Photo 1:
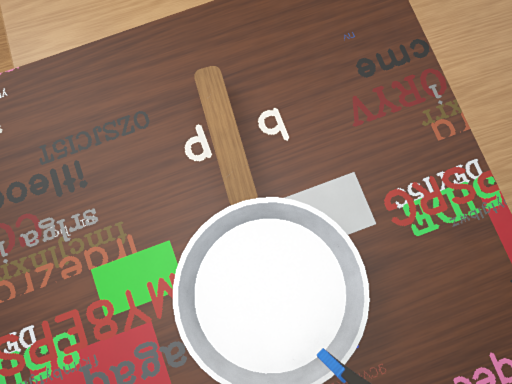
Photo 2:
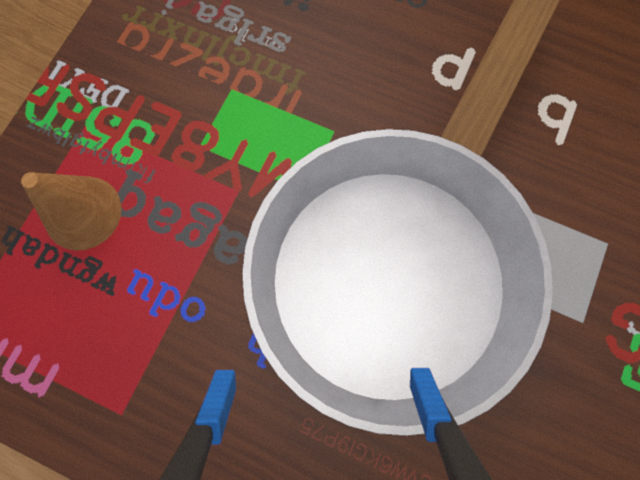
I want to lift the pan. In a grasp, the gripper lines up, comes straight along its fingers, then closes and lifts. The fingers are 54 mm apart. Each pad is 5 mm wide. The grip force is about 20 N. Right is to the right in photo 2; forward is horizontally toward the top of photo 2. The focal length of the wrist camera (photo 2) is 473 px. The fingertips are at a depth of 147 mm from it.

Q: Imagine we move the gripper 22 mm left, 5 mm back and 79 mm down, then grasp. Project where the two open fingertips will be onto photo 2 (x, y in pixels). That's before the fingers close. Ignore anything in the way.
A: [218, 384] and [332, 382]

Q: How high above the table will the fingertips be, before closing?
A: 16 mm

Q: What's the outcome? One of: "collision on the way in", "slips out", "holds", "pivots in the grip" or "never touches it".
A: collision on the way in

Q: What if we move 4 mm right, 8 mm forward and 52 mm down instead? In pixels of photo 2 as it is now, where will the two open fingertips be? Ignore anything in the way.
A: [267, 355] and [395, 353]

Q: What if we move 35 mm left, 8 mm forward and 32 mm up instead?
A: [75, 351] and [290, 348]

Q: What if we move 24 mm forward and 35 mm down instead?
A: [254, 312] and [390, 310]

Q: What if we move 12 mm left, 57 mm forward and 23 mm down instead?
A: [220, 225] and [360, 223]
